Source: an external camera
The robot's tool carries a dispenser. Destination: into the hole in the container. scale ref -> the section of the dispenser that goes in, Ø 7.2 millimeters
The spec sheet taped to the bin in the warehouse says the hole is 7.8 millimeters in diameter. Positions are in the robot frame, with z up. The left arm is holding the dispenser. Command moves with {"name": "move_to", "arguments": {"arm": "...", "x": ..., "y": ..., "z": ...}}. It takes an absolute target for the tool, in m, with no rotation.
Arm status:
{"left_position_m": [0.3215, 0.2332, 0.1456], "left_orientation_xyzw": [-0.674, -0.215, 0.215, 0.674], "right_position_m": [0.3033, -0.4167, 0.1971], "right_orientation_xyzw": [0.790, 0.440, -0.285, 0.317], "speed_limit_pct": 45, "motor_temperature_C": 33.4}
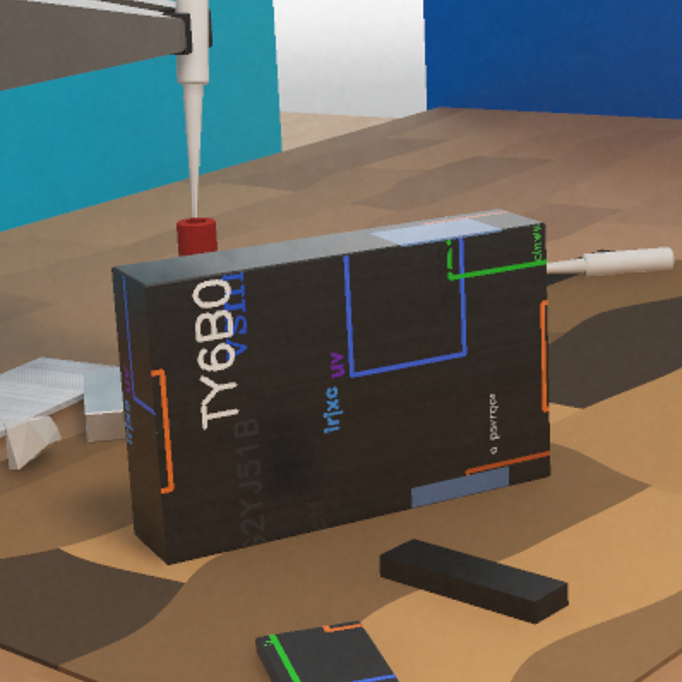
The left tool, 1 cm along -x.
{"name": "move_to", "arguments": {"arm": "left", "x": 0.3115, "y": 0.2332, "z": 0.1456}}
